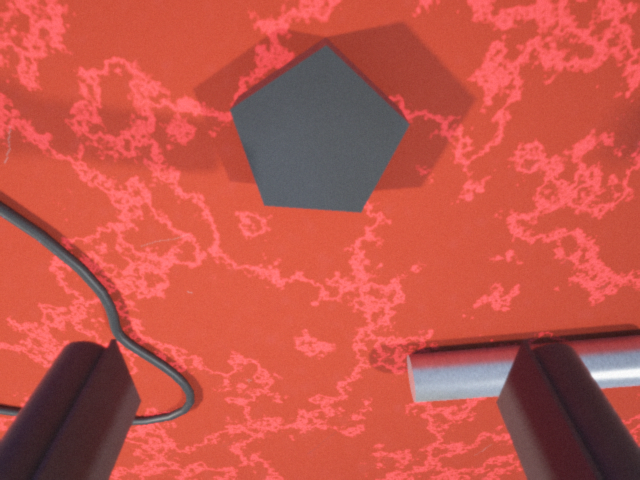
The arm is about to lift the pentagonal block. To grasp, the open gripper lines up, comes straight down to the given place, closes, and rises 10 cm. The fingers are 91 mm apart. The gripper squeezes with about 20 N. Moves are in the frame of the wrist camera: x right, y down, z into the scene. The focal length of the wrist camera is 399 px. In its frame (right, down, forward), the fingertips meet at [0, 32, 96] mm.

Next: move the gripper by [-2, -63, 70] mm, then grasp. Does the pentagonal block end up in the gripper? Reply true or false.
true
